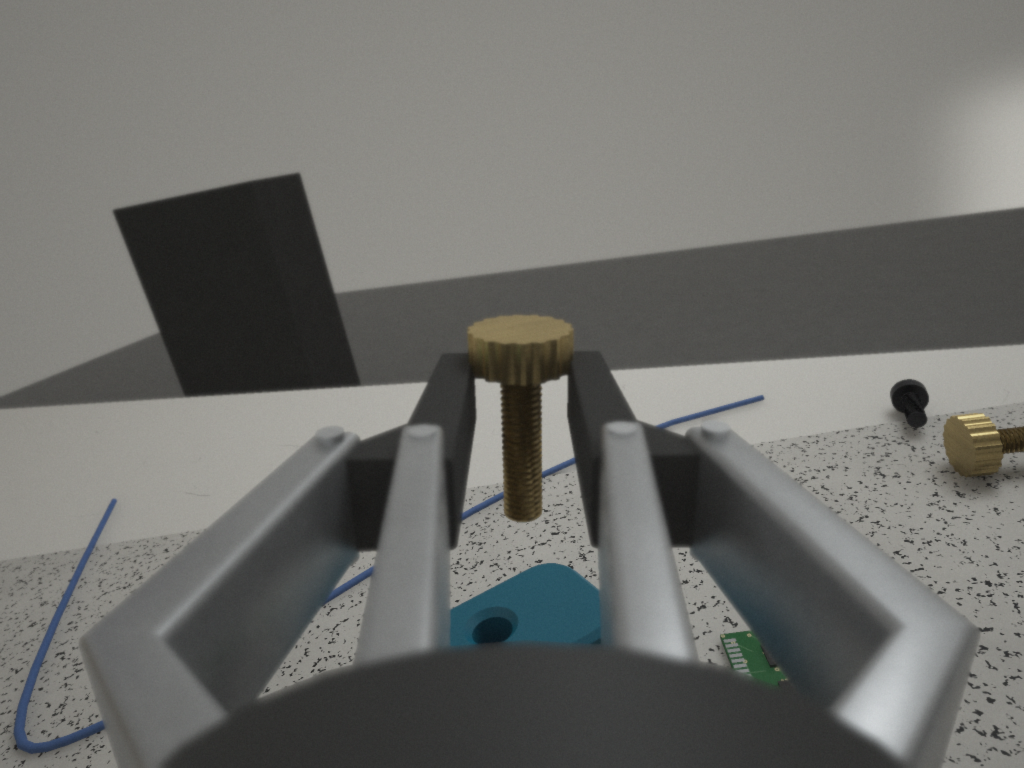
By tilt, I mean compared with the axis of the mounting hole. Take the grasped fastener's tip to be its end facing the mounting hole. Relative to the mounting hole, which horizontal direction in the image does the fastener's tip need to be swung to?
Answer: Right

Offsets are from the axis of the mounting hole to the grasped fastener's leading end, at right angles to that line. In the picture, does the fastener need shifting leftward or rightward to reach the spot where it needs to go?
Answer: It needs shifting leftward.

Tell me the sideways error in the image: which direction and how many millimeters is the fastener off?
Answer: Right, 15 mm

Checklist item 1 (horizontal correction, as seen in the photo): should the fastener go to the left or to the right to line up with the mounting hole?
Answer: Left

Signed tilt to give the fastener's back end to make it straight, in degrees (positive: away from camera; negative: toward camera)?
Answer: +2°

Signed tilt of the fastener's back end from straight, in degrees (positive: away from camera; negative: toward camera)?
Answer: -2°

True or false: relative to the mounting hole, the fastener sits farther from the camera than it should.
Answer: False
